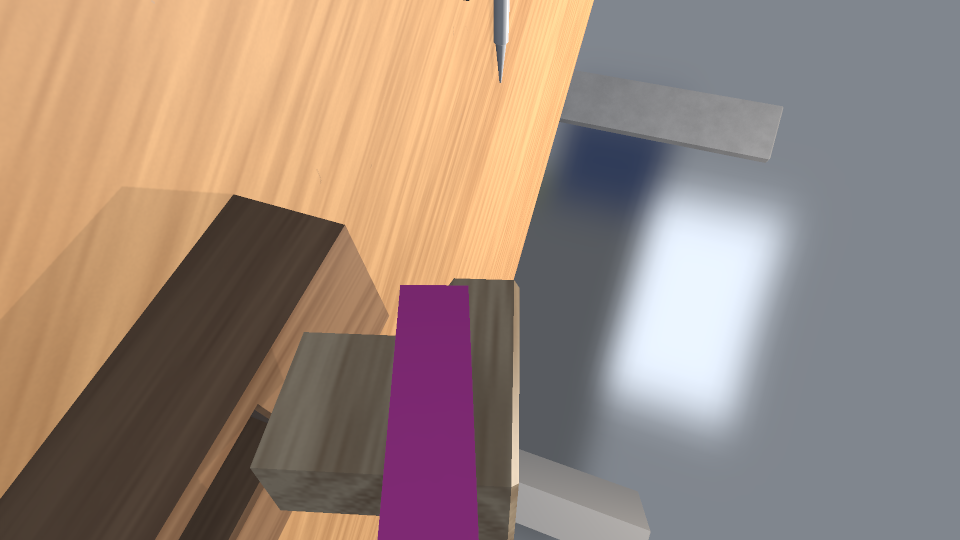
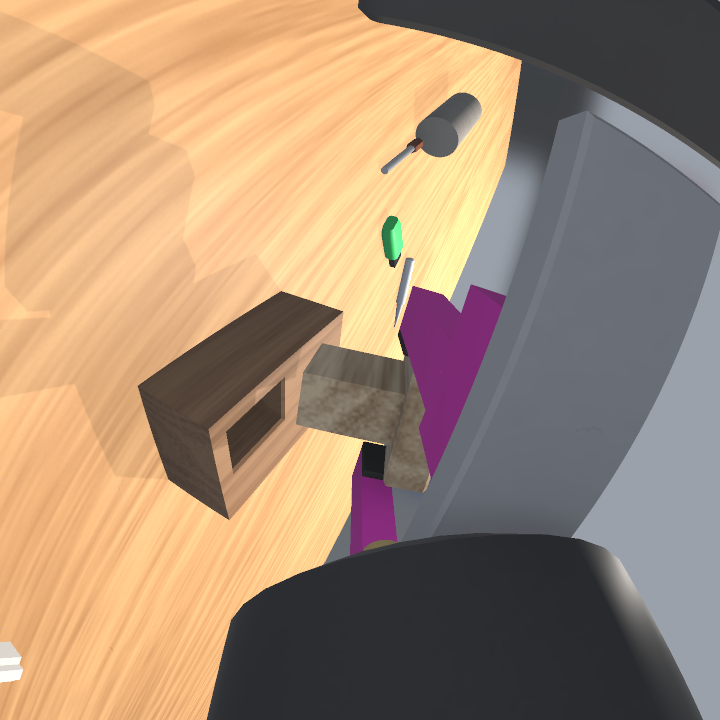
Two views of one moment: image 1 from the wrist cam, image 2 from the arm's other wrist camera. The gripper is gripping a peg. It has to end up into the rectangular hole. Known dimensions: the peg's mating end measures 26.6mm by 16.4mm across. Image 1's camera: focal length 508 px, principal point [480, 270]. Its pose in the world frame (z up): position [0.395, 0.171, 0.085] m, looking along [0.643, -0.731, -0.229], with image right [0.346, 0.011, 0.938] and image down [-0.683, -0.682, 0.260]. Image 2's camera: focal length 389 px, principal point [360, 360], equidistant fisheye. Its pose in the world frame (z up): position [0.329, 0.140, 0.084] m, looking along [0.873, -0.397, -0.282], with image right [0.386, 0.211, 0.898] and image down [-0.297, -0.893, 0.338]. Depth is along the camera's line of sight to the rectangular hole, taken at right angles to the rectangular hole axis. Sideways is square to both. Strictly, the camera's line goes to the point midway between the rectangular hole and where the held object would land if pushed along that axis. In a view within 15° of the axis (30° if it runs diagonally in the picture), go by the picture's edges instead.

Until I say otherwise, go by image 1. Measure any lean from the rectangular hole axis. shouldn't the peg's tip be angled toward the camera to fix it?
no
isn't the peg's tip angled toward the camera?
yes
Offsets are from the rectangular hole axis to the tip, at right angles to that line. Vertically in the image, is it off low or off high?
High
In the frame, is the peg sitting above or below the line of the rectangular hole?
Above
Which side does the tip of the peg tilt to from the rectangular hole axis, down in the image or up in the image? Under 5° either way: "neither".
Down
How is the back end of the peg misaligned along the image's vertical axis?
Tilted up
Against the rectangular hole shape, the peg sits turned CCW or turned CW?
CW
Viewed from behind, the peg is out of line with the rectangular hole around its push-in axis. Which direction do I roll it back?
Counterclockwise
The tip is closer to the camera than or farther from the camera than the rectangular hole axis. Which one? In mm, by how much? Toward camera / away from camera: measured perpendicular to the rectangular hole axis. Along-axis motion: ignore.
11.9 mm closer
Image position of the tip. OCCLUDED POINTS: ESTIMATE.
[292, 417]
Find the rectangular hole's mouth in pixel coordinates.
[237, 489]
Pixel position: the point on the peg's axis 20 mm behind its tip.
[401, 422]
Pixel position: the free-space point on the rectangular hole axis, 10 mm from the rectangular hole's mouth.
[281, 508]
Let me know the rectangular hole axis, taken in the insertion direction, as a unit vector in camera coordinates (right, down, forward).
[-0.94, -0.26, 0.23]
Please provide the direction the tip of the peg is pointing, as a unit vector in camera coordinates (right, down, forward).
[-1.00, -0.03, 0.05]
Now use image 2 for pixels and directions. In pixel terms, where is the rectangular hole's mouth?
[259, 424]
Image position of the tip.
[309, 380]
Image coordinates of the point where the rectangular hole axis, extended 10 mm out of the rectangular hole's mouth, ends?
[285, 438]
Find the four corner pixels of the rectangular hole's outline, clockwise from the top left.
[228, 432], [283, 380], [283, 419], [234, 470]
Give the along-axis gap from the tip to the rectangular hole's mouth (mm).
9.3
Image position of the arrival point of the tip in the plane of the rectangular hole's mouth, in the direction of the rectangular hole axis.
[284, 370]
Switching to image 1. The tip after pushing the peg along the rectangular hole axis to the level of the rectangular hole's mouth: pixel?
[250, 401]
